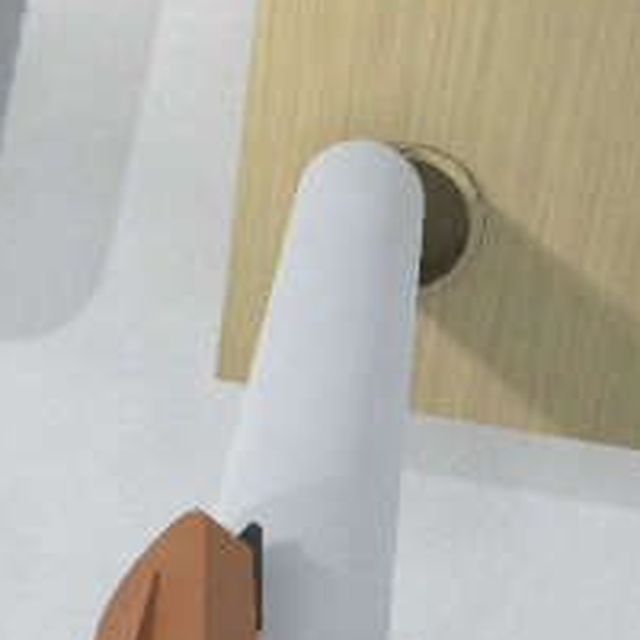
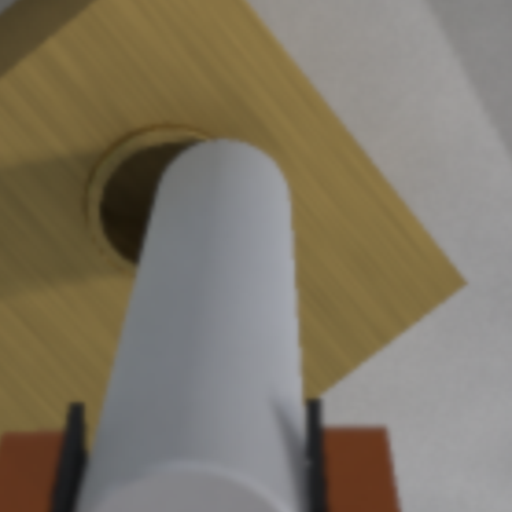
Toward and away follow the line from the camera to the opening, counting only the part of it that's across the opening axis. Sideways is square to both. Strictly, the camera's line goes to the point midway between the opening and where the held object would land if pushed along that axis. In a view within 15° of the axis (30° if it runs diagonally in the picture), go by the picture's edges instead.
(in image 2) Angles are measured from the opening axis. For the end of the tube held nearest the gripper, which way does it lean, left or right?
left

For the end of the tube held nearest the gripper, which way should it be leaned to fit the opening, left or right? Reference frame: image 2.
right

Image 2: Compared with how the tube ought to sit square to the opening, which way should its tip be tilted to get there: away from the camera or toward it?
Toward it

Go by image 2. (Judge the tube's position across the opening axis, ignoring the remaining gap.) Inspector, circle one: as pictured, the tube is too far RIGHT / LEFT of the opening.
Right

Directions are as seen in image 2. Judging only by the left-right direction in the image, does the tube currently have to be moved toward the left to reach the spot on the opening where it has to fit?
Yes
